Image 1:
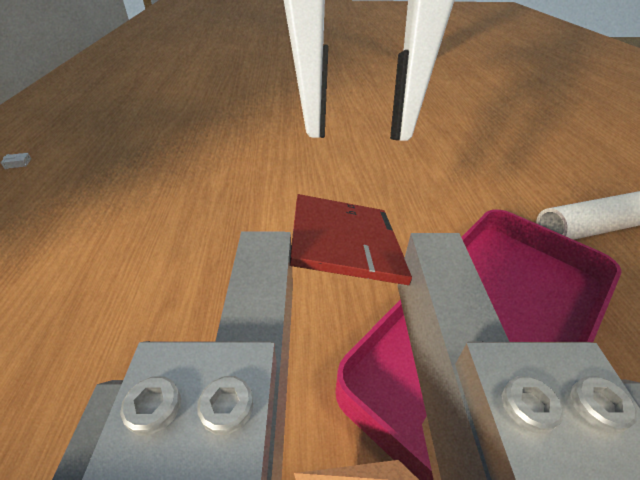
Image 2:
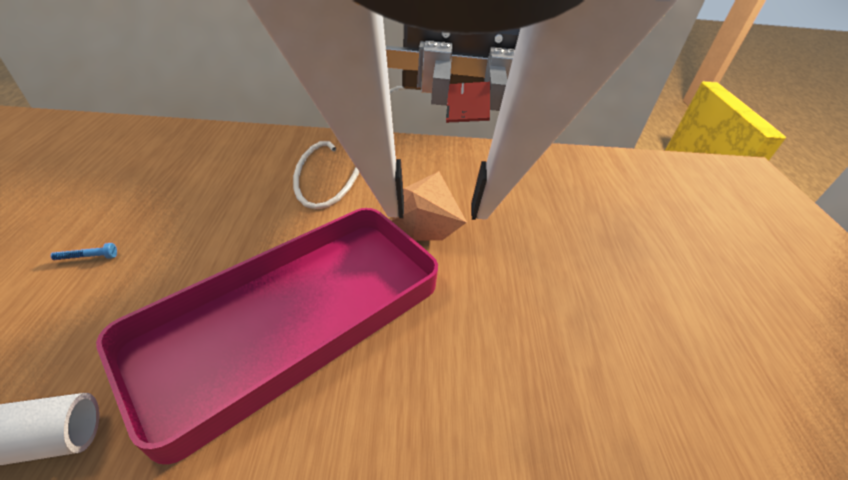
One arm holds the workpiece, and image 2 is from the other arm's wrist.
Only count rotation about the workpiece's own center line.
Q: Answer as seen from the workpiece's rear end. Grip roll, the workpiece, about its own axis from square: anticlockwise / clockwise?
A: clockwise
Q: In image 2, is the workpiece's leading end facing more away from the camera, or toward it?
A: toward
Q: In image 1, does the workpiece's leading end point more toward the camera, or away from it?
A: away
